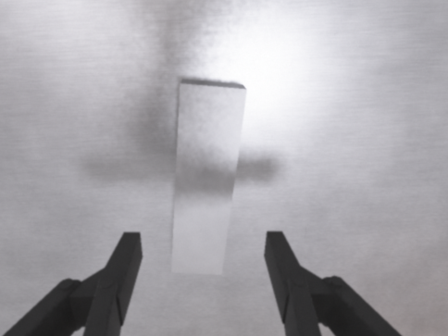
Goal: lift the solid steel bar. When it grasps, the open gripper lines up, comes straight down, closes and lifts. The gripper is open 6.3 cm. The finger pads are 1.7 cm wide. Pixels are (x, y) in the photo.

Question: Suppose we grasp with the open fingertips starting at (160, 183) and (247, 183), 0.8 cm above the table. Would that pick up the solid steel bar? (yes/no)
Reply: yes
